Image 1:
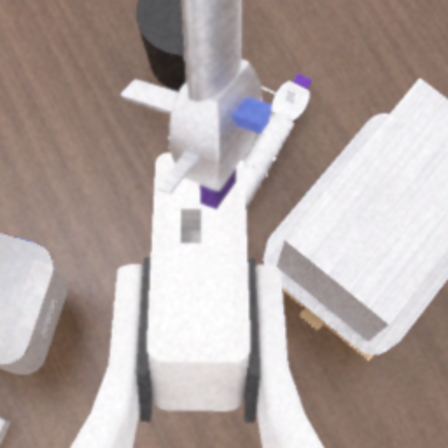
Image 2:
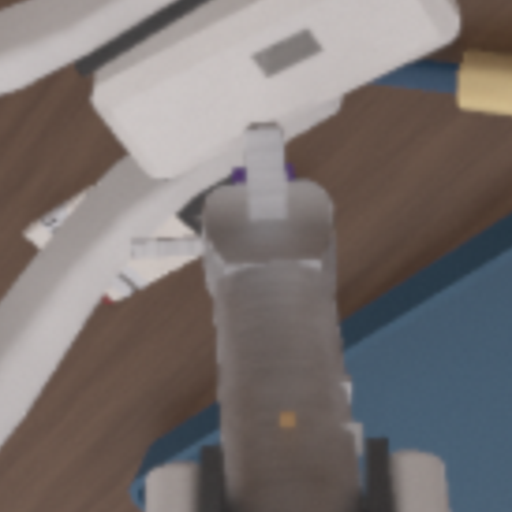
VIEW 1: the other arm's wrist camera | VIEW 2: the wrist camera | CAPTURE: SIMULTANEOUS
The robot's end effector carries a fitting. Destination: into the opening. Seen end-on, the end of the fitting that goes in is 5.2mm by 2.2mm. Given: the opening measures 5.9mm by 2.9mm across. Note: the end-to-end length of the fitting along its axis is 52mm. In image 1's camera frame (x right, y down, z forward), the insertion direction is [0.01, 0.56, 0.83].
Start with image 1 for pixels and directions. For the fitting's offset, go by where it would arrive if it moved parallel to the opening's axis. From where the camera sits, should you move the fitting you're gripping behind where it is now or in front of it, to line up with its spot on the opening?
Behind

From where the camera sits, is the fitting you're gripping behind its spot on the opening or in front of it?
In front

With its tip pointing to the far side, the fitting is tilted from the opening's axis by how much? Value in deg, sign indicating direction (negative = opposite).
-5

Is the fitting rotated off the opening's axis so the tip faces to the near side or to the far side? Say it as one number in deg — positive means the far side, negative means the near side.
-5

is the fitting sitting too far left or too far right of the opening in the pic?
too far right

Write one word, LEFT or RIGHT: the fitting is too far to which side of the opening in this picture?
RIGHT

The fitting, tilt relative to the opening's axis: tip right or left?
right

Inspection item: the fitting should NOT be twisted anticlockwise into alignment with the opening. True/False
False

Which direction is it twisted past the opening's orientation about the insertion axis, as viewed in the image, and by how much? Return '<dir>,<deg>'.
clockwise,28
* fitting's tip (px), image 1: (218, 193)
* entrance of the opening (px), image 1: (190, 226)
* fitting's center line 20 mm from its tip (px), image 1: (214, 52)
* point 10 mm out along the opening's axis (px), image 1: (190, 175)
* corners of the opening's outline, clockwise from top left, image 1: (180, 208), (201, 208), (201, 244), (179, 244)
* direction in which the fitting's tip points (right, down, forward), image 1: [0.05, 0.63, 0.77]
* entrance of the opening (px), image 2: (287, 53)
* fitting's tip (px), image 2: (262, 176)
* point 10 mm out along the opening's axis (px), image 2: (287, 112)
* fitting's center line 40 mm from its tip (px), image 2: (291, 470)
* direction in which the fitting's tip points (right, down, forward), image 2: [-0.04, -0.61, 0.79]
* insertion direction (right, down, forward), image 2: [0.02, -0.68, 0.73]
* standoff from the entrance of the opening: 12.0 mm
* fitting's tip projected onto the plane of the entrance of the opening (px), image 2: (263, 101)
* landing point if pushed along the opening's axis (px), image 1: (216, 254)
